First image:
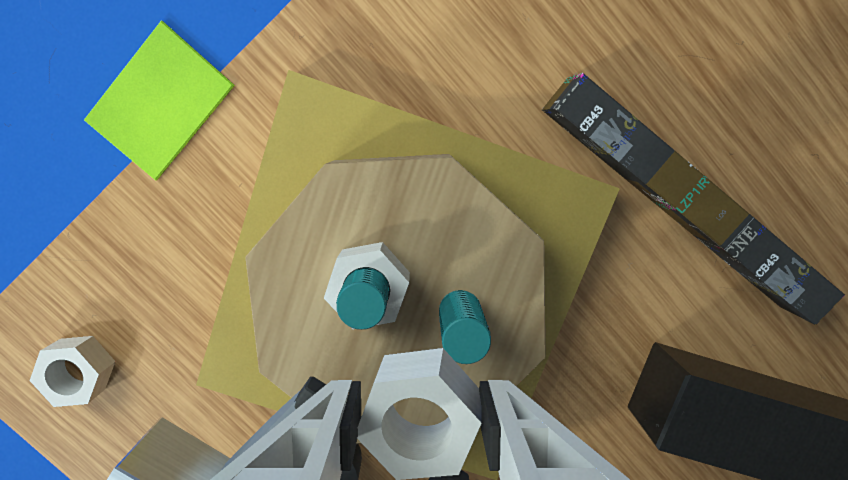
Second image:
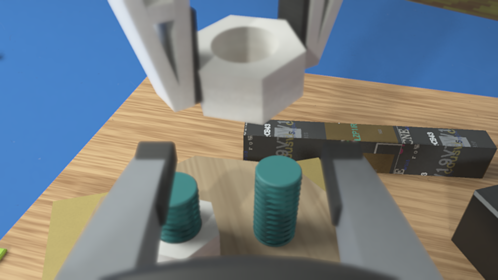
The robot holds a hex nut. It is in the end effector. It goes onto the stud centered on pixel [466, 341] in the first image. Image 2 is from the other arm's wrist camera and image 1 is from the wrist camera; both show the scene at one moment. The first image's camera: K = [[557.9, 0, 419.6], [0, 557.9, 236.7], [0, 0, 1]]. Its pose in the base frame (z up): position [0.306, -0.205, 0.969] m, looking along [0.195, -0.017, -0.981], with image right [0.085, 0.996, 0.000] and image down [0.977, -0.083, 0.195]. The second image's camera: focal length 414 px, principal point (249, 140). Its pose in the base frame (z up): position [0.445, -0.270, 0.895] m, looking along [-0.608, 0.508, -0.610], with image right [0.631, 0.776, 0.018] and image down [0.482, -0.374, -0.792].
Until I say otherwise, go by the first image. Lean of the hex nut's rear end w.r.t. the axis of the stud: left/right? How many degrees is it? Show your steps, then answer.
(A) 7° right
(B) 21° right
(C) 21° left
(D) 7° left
Leading end at (423, 397)
10 mm back along its center line: (418, 420)
If it were straight, that would be at (423, 417)
The difference has a component of 5.2 px left
At about 4.28 px/mm, that's 5.2 / 4.28 = 1.2 mm
Its rear end leans asin(1.2 / 10) = 7° that way, so its leading end points right
Answer: D

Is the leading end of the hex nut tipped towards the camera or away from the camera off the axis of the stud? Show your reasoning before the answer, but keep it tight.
Leading end at (423, 397)
10 mm back along its center line: (418, 420)
If it were straight, that would be at (423, 417)
The difference has a component of 2.3 px away from the camera
At about 3.93 px/mm, that's 2.3 / 3.93 = 0.6 mm
Its rear end leans asin(0.6 / 10) = 3° that way, so its leading end points towards the camera
Answer: Towards

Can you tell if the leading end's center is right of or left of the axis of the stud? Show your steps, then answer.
Leading end at (423, 397), stud at (466, 341)
Gap along the axis ≈ 35.3 mm
Pushed straight on, it lands at (422, 343)
Its miss has a component of 44.0 px left
Scale that way ≈ 3.2 px/mm
Offset = 44.0 / 3.2 = 13.8 mm
Answer: Left
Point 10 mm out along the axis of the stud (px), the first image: (469, 354)
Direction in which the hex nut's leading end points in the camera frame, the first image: [0.12, -0.26, 0.96]
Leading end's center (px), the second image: (246, 89)
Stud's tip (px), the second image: (278, 169)
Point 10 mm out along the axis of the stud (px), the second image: (280, 145)
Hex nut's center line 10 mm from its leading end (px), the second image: (245, 56)
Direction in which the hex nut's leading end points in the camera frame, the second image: [0.04, 0.71, 0.70]
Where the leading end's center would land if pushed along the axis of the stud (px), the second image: (245, 186)

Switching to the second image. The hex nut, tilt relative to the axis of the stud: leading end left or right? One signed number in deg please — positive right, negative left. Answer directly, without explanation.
3

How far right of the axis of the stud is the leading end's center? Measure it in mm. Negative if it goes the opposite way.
-10.6

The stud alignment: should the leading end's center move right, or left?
Right
